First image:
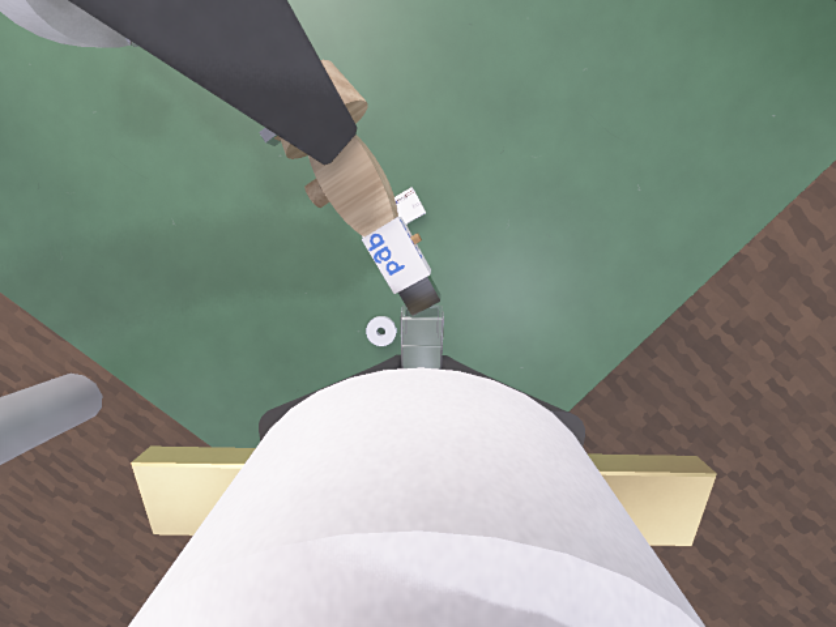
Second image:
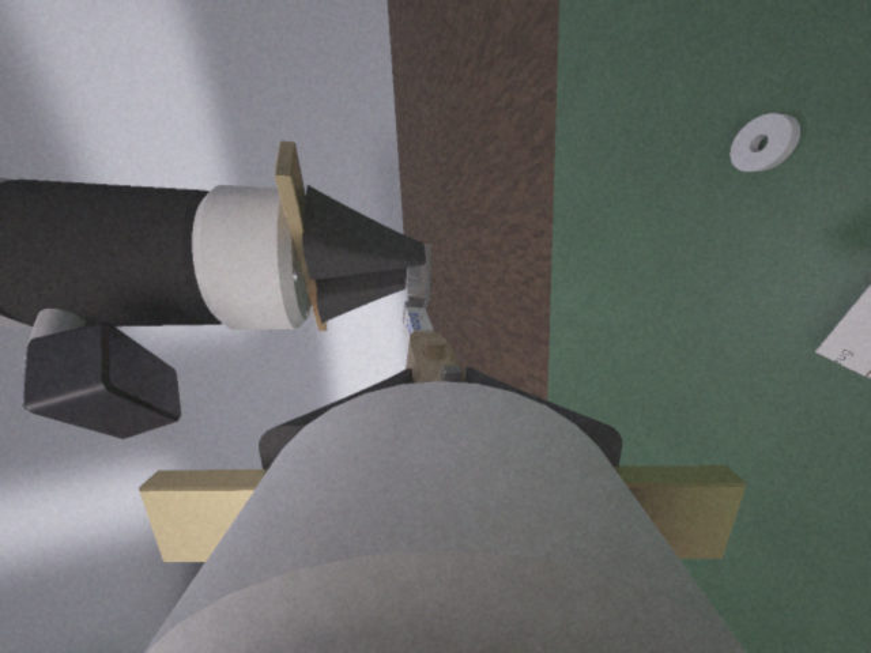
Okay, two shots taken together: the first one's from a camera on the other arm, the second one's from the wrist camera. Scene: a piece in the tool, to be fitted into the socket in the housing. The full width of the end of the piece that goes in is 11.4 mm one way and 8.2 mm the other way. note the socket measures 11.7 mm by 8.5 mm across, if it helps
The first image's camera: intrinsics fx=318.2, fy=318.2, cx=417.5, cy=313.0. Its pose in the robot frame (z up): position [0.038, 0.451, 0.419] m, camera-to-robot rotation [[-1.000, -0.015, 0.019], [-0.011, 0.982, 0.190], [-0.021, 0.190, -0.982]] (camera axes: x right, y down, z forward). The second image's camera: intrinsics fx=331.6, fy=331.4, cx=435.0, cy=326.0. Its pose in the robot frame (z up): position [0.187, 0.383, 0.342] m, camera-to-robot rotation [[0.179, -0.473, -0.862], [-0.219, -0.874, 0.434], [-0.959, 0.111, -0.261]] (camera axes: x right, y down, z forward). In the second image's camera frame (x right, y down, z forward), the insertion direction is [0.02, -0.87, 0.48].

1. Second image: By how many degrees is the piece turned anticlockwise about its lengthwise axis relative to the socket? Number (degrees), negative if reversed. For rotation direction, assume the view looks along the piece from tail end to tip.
-2

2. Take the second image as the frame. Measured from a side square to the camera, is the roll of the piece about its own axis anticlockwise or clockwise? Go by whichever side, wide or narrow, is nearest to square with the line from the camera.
clockwise

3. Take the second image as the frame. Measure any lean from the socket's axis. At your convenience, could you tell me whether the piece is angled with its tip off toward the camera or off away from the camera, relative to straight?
Away

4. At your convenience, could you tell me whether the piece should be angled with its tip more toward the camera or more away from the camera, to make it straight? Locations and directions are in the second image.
Toward

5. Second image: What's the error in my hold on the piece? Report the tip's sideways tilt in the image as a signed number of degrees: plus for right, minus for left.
-11°

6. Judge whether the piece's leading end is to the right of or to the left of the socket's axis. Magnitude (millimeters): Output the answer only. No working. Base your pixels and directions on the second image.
left, 3.0 mm

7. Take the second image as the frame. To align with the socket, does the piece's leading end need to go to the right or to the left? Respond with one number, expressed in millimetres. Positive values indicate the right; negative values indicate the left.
3.0

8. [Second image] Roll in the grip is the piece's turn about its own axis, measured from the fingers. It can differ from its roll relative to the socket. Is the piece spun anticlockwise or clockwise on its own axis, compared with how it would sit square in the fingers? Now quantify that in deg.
clockwise, 10°

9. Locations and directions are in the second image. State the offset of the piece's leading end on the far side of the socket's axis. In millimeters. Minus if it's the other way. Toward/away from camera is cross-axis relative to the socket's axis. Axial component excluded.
1.5
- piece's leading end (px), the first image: (427, 305)
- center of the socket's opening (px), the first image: (422, 311)
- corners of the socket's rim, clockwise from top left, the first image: (406, 306), (437, 306), (438, 316), (405, 315)
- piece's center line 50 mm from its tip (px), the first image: (351, 173)
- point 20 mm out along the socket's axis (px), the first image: (422, 257)
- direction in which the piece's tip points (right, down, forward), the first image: [0.49, 0.84, 0.21]
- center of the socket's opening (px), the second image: (416, 303)
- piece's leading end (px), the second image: (410, 310)
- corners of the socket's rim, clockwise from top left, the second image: (409, 296), (426, 298), (422, 310), (407, 308)
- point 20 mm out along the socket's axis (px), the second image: (414, 337)
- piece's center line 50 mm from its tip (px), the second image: (430, 369)
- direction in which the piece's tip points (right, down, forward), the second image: [-0.22, -0.52, 0.82]
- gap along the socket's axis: 3.4 mm
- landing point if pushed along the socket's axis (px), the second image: (411, 305)
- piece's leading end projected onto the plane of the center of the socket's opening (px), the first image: (426, 314)
